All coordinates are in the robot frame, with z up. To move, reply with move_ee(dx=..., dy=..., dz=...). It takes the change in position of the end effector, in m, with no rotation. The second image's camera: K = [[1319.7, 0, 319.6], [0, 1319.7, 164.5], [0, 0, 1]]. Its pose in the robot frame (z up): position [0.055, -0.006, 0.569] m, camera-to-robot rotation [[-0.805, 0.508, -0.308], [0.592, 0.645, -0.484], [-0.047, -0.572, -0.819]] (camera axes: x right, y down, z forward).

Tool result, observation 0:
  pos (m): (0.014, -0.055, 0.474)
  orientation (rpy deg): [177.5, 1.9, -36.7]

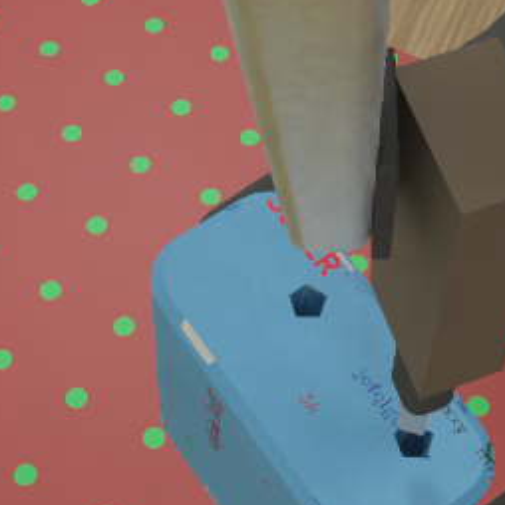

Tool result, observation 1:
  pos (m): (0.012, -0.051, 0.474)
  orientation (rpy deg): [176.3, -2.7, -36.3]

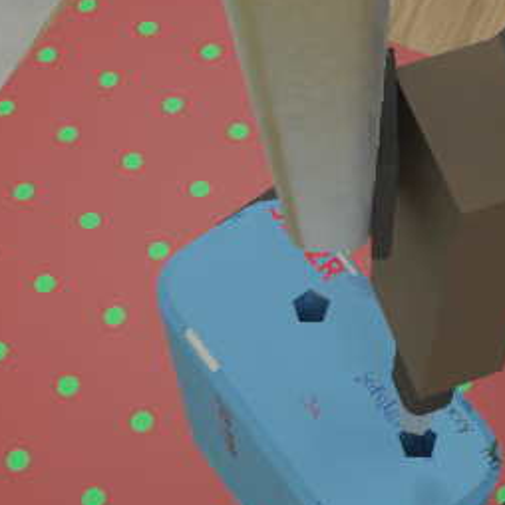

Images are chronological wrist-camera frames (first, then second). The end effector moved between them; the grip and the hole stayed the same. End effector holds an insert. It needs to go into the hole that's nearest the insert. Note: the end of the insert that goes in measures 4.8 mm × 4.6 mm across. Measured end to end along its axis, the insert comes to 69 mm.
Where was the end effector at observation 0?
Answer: (0.014, -0.055, 0.474)
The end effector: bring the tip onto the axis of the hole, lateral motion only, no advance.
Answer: move_ee(dx=0.000, dy=0.001, dz=0.000)
